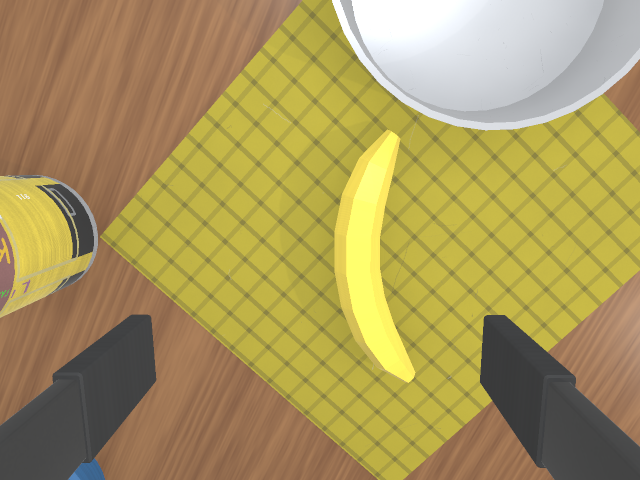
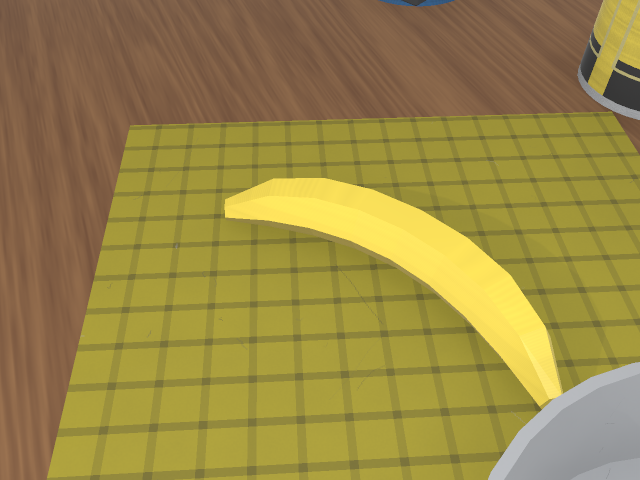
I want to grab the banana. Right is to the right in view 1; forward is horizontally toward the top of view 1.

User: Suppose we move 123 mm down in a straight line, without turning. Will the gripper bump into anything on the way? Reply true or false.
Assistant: false
